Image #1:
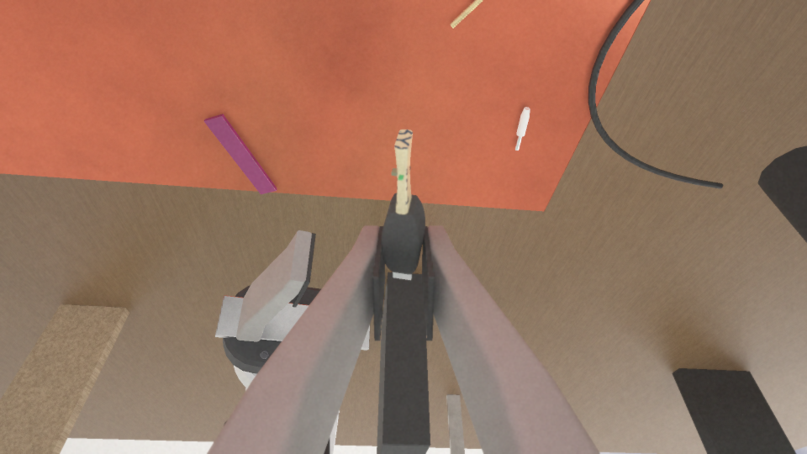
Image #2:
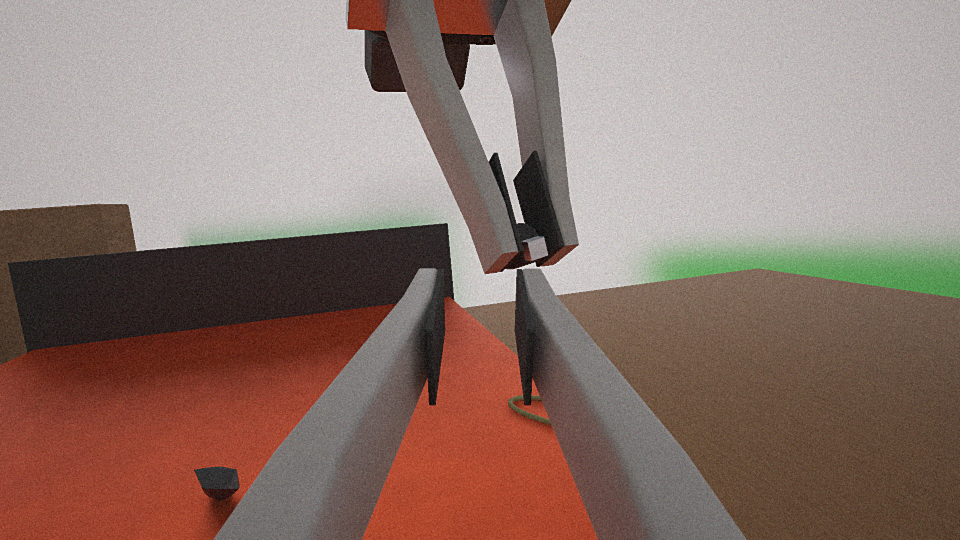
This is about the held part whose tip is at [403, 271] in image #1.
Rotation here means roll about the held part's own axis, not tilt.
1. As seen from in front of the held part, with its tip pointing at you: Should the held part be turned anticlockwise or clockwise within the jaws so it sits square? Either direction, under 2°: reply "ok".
clockwise
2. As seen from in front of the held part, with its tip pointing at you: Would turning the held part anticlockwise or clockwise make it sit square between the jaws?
clockwise
